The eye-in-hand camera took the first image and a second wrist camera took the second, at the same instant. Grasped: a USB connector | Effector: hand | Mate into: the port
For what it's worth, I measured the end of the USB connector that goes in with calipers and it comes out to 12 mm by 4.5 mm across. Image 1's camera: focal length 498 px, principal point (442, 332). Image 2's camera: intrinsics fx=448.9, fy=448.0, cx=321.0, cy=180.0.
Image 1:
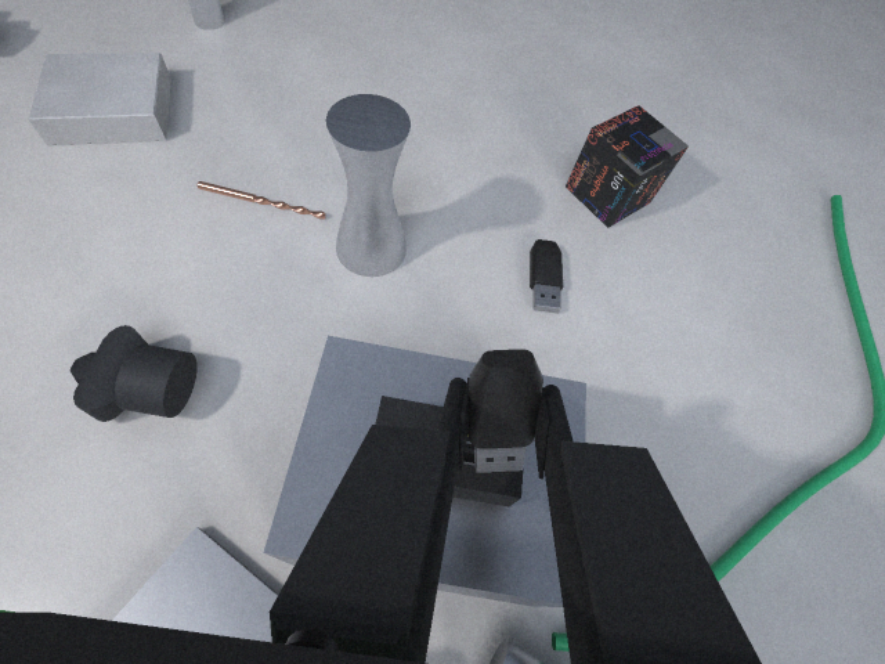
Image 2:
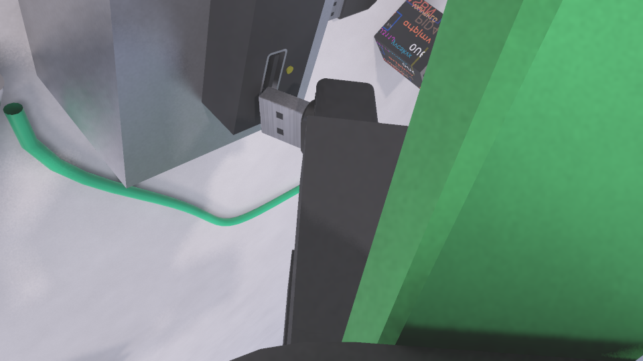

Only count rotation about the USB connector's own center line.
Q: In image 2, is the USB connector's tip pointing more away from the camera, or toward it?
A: away

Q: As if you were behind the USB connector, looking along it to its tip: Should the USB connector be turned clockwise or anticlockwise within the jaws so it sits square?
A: clockwise

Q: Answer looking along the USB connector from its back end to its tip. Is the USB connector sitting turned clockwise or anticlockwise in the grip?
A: anticlockwise

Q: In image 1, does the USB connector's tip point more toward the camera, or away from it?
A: away

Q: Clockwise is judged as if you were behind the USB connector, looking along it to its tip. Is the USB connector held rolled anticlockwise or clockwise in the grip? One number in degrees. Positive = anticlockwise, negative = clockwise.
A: 9.3

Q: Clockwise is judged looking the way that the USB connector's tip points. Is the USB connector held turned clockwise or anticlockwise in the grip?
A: anticlockwise
